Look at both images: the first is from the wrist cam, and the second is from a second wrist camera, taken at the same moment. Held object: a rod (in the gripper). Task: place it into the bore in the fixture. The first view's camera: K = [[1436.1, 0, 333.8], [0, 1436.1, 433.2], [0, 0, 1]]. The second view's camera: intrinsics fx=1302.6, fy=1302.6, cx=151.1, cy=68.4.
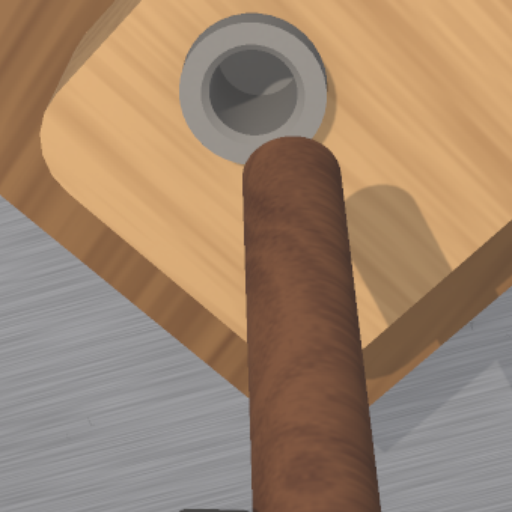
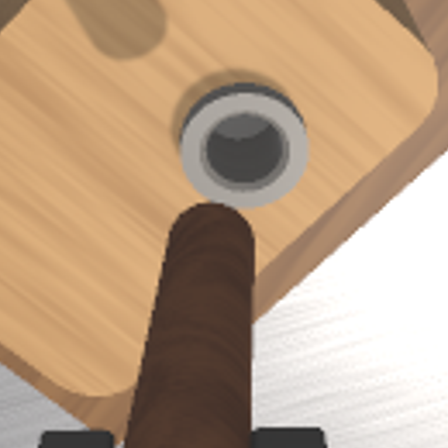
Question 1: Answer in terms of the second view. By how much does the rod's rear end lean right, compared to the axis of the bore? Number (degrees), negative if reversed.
-3
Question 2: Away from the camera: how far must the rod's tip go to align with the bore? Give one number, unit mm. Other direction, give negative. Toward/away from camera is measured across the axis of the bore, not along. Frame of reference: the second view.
1
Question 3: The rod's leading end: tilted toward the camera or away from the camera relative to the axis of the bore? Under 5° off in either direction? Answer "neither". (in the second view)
Away
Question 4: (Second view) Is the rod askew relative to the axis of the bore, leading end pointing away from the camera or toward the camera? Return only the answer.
Away
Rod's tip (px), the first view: (291, 178)
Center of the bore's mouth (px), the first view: (252, 95)
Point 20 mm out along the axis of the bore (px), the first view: (244, 149)
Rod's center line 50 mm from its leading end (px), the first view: (313, 465)
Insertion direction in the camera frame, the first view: [0.00, -0.54, 0.84]
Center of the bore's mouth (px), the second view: (244, 152)
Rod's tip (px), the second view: (211, 243)
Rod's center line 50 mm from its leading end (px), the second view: (191, 407)
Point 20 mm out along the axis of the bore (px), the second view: (252, 213)
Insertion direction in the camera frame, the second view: [0.01, -0.39, 0.92]
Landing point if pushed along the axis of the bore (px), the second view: (205, 151)
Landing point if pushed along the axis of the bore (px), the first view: (297, 97)
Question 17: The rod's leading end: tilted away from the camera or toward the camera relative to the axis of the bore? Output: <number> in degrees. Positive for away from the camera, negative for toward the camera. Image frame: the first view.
-10
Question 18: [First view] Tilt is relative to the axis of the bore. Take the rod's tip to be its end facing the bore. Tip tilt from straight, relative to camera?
10° toward the camera.
